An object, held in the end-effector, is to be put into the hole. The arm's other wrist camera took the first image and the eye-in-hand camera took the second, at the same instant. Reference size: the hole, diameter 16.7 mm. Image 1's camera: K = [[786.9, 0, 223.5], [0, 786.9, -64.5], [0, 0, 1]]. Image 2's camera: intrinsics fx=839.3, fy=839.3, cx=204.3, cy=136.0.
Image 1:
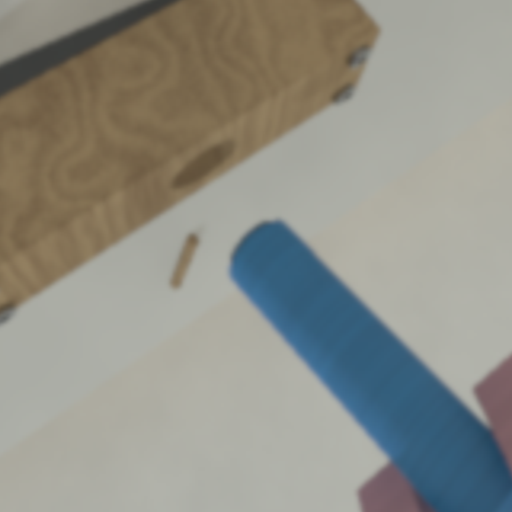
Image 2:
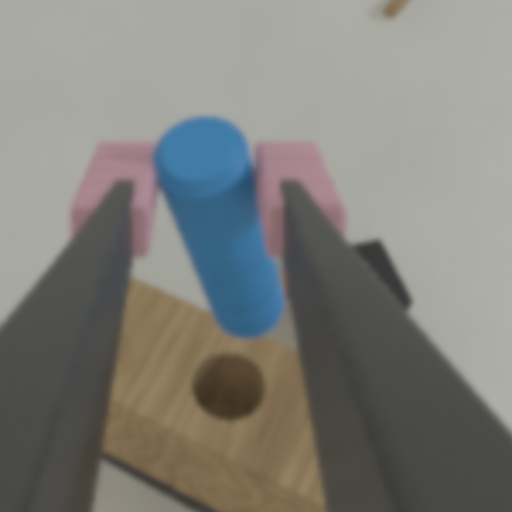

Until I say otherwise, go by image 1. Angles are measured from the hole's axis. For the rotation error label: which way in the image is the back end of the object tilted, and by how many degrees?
Right, 10°

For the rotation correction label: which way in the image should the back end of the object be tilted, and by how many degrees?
Left, 10°

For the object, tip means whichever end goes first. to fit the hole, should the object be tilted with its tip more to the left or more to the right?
right

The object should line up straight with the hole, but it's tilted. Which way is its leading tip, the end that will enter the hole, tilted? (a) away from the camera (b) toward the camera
a

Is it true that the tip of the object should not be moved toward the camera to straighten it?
No

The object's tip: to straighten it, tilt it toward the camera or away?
Toward, by 13°.

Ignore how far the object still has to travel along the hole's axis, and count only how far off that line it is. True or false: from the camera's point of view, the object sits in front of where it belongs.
False

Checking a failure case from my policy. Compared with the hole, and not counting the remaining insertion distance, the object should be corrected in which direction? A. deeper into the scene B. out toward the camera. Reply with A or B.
B

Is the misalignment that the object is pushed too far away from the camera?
Yes
